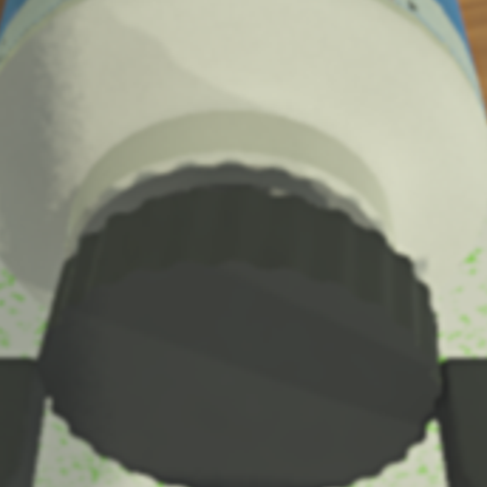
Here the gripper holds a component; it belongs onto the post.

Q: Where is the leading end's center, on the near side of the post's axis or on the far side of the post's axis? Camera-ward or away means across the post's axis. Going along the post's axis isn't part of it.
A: Near side
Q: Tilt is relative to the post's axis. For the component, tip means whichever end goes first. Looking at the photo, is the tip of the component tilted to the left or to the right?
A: To the right.
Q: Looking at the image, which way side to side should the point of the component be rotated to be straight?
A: Left
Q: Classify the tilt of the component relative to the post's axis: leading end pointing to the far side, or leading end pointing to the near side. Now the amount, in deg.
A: Near side, 0.2°
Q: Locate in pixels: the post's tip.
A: (230, 288)
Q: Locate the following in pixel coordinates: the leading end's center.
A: (244, 331)
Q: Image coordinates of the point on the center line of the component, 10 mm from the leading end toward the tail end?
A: (238, 385)
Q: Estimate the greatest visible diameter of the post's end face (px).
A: 320 px
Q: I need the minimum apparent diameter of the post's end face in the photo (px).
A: 219 px
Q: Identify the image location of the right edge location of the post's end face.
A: (390, 288)
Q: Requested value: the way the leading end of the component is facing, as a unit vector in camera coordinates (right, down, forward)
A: [0.09, -0.80, 0.59]
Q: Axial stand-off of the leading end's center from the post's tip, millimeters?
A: 10 mm
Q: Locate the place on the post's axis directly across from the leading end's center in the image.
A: (230, 336)
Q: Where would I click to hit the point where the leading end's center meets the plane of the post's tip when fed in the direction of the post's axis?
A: (244, 283)
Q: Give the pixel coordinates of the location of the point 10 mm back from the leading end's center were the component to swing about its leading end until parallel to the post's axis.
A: (244, 385)
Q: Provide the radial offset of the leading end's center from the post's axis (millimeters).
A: 2 mm
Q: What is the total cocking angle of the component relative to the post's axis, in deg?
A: 4.9°
